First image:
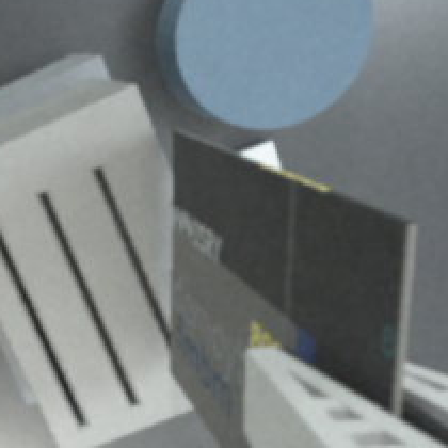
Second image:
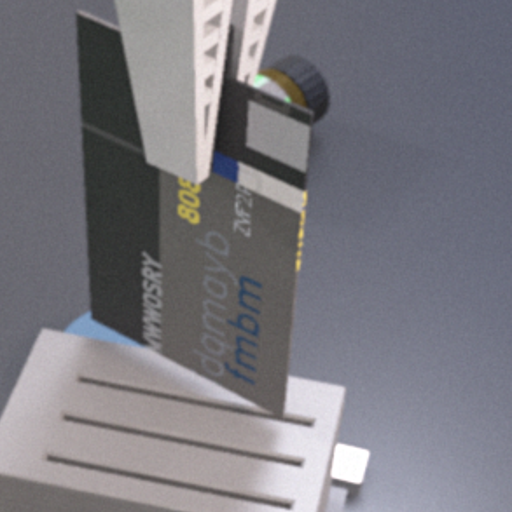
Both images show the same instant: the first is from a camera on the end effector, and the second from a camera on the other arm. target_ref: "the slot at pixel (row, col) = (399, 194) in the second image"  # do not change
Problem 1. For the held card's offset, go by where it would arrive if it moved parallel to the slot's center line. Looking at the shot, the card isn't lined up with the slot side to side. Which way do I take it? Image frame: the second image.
Right
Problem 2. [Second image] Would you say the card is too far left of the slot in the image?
Yes
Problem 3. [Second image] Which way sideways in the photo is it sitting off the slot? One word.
left
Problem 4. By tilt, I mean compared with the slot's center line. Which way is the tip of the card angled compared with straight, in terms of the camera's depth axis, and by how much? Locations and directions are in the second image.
Away from the camera, 3°
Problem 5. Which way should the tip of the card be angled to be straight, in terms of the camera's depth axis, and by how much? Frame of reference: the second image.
Toward the camera, 3°
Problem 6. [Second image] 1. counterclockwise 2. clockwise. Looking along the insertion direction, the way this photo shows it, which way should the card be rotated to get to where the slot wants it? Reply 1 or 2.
1
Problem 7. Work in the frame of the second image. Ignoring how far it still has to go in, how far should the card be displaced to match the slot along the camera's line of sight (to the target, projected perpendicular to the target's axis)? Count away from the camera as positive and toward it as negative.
-8 mm
